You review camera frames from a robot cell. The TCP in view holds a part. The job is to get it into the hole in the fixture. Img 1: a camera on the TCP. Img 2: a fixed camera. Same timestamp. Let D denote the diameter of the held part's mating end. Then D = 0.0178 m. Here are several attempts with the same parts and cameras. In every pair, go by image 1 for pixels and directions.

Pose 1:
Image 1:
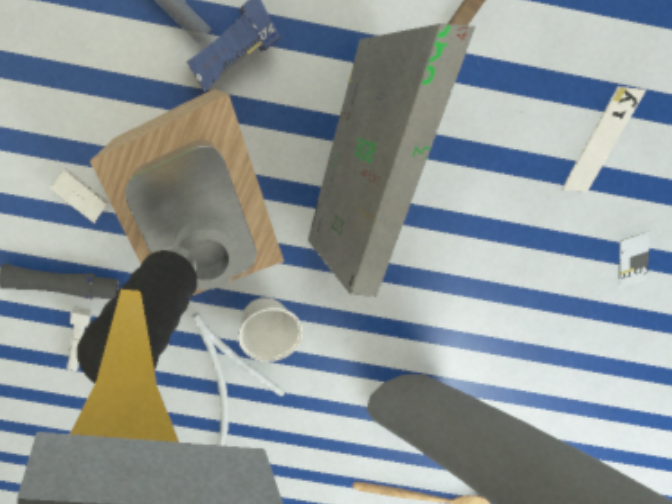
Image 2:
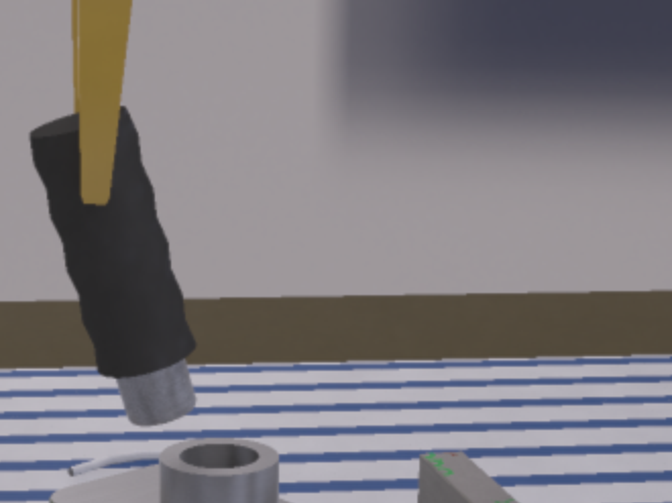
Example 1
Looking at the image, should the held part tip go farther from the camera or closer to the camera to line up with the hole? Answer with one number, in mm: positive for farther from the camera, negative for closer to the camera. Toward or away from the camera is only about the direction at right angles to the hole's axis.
4

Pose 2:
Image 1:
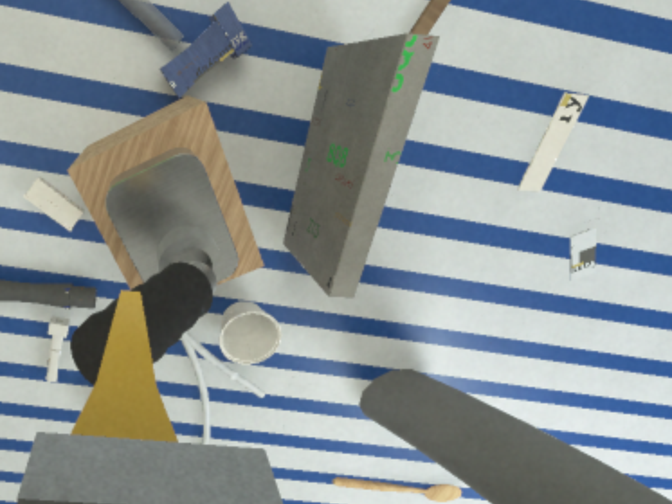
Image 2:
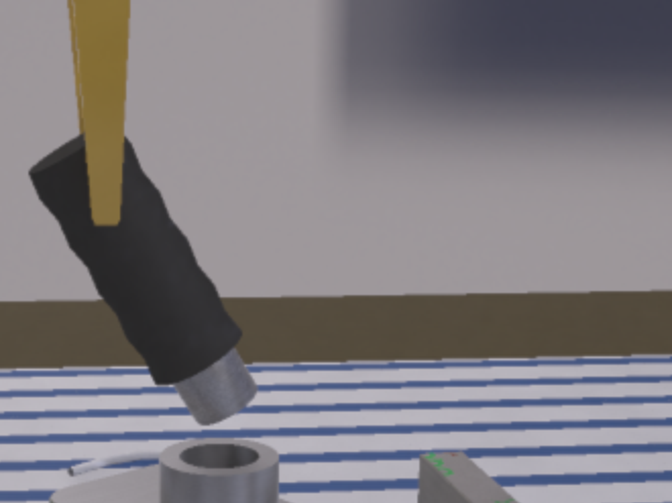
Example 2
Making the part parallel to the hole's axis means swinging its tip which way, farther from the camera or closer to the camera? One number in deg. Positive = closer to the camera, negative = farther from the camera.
12
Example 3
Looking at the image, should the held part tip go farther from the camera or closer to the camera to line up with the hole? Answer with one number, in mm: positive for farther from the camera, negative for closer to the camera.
-1

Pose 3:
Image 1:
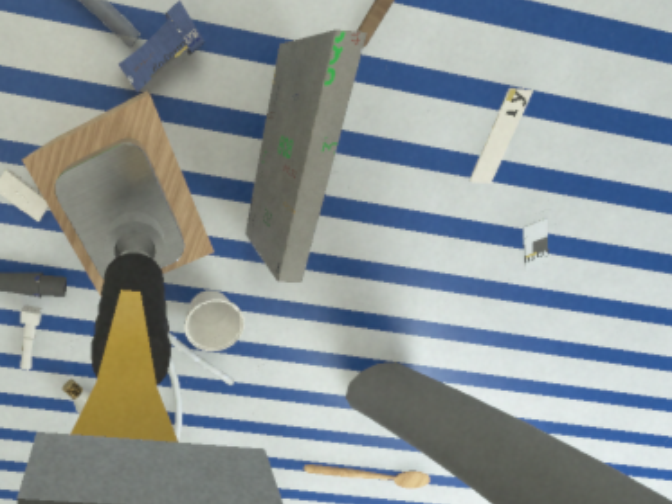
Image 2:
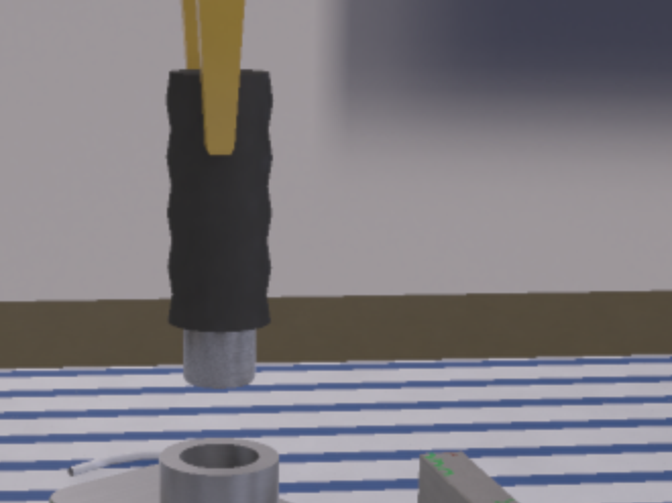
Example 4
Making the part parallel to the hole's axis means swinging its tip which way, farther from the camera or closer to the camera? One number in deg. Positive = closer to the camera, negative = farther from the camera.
0
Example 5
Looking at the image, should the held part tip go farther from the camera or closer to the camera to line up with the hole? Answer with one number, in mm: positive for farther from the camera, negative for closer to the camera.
0
